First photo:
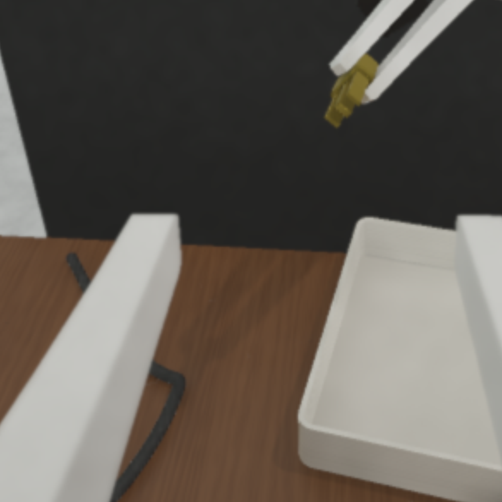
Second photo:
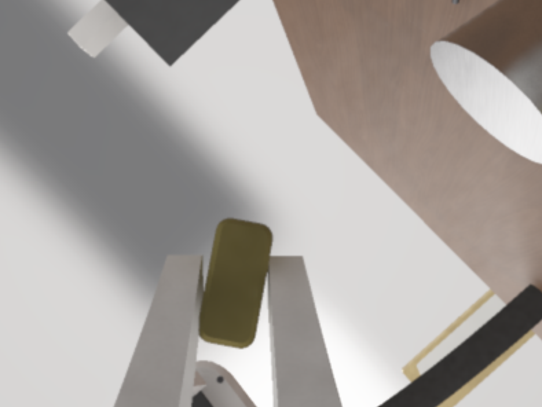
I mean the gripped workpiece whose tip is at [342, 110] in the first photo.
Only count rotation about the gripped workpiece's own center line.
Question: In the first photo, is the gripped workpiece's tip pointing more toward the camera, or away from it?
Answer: Toward

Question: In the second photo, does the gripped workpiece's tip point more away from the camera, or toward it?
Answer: Away

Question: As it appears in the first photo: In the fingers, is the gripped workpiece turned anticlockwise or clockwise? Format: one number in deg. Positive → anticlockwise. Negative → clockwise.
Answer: 10.3

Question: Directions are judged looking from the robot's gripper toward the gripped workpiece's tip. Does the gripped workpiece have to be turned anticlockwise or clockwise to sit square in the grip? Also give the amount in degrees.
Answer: 10.3 degrees anticlockwise

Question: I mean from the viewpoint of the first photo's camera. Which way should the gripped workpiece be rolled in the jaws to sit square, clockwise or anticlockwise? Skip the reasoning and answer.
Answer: Clockwise
